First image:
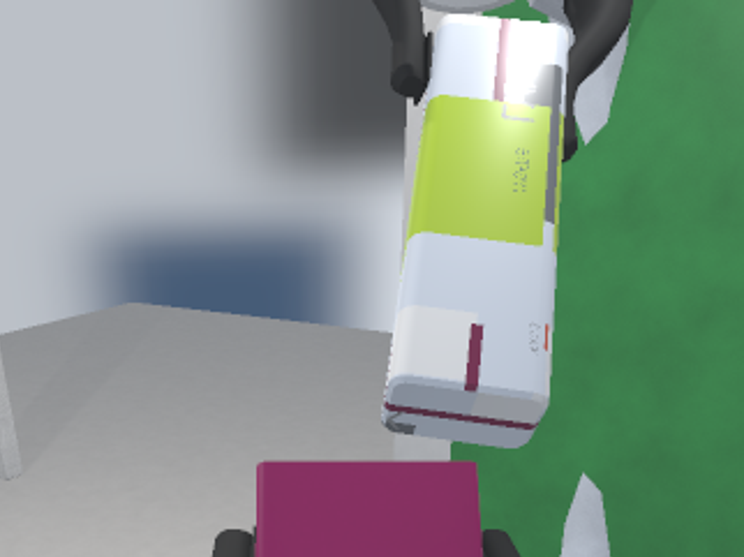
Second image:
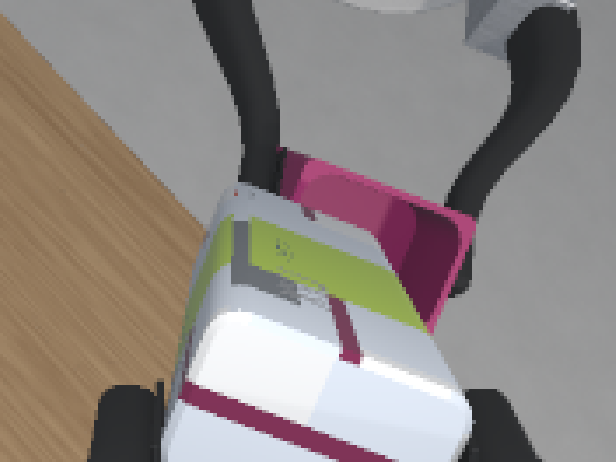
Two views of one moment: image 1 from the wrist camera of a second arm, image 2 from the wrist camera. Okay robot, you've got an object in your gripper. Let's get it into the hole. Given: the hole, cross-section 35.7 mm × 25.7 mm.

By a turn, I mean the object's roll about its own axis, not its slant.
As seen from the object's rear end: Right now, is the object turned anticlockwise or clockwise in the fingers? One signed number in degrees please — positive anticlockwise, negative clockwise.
-20.6

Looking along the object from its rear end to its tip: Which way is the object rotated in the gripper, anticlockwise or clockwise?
Clockwise

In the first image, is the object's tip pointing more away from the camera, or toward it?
Toward

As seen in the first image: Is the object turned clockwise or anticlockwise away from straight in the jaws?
Anticlockwise

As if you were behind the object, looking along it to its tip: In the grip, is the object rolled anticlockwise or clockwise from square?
Clockwise
